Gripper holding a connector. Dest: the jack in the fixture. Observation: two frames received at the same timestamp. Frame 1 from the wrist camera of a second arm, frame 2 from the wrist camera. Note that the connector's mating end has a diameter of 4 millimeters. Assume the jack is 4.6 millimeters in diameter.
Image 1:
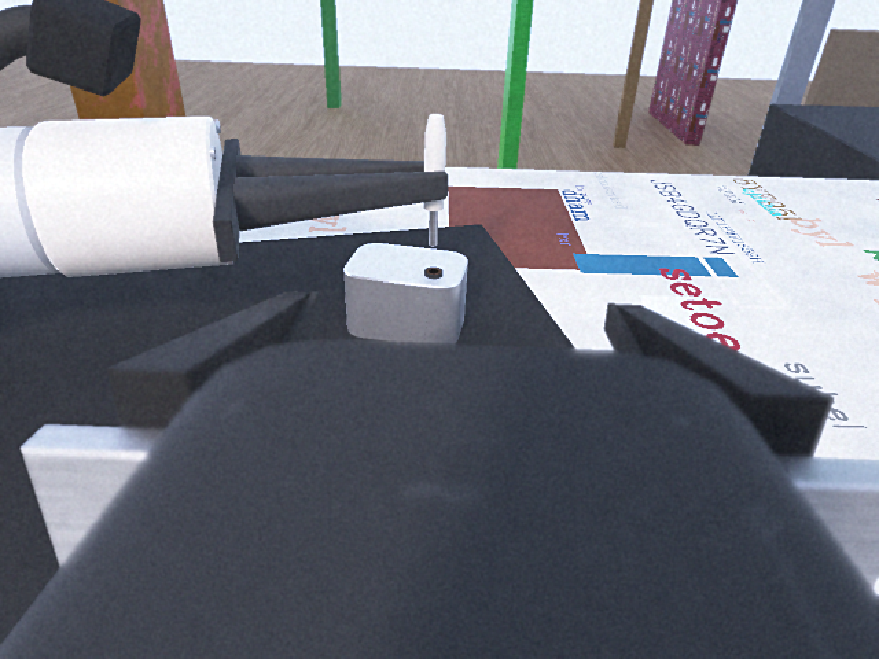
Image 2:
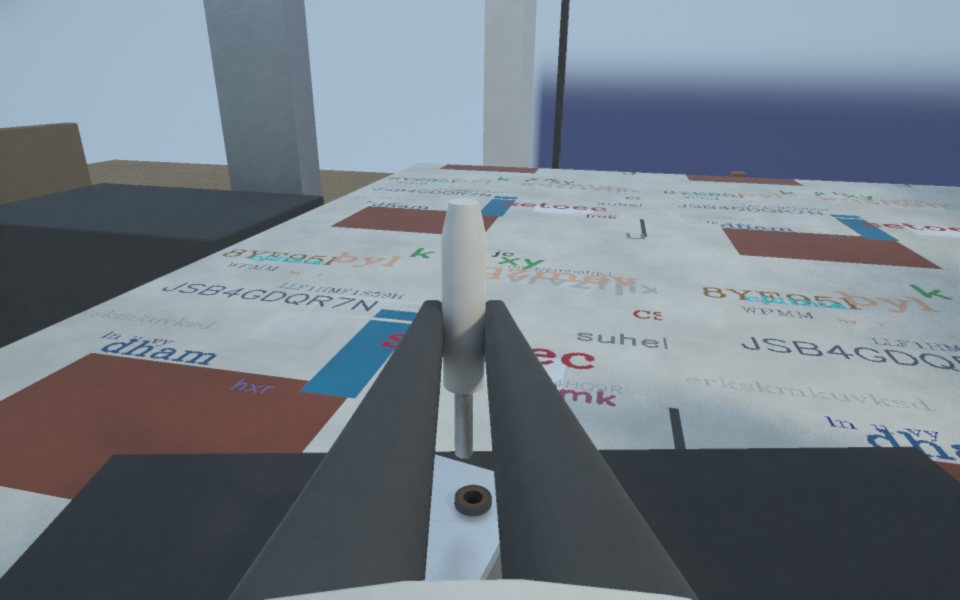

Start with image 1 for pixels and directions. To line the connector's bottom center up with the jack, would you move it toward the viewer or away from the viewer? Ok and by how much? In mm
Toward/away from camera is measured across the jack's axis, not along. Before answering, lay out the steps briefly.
Image 1: bottom at [432, 245], jack at [433, 271]
Image 2: bottom at [463, 454], jack at [473, 497]
Let g be the gap along the axis, d the offset away from image 1's camera, and s the offset to the right in image 1
s ≈ -0.8 mm
In image 1 it looks 11.5 mm out along the axis: 0.89 g + 0.46 d = 11.5
In image 2 it looks -2.1 mm across the axis (right is positive): -0.97 d + 0.22 s = -2.1
Solving: g = 11.9 mm, d = 2.0 mm
=> 2.0 mm toward

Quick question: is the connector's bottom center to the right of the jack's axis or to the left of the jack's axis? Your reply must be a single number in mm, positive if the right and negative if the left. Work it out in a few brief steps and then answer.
Bottom at [432, 245], jack at [433, 271]
Gap along the axis ≈ 12.0 mm
Pushed straight in, it lands at [432, 269]
Its miss has a component of 1.7 px to the left
Scale that way ≈ 2.18 px/mm
Offset = 1.7 / 2.18 = 0.8 mm
=> -0.8
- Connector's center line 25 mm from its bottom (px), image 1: [434, 192]
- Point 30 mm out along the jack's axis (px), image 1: [435, 209]
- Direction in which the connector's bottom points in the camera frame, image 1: [-0.03, 0.84, 0.55]
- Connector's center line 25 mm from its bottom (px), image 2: [463, 354]
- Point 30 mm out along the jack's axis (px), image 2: [473, 382]
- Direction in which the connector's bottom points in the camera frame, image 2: [-0.01, 0.93, 0.37]
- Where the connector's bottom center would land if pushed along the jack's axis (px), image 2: [463, 498]
